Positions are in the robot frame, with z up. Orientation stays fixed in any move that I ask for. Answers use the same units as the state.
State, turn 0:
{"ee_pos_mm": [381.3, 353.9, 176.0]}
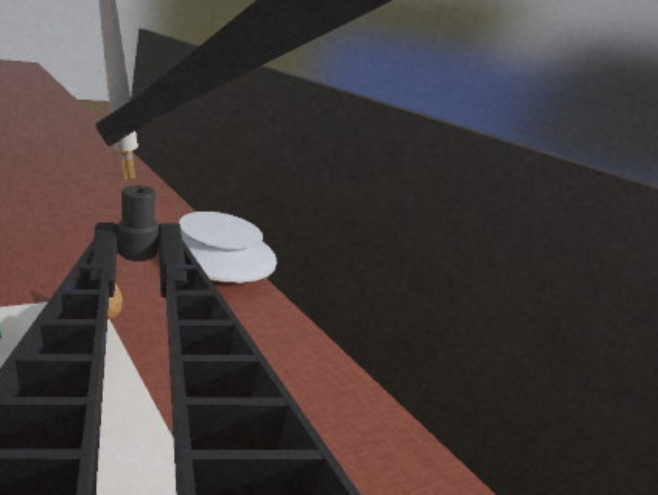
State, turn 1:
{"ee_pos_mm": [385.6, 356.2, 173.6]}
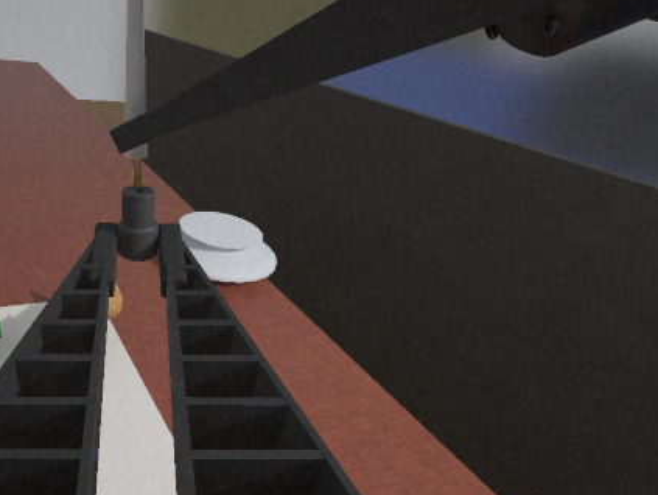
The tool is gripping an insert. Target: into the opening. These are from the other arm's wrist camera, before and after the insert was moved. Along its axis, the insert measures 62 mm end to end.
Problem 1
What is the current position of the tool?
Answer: [385.6, 356.2, 173.6]
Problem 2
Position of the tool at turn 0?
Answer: [381.3, 353.9, 176.0]
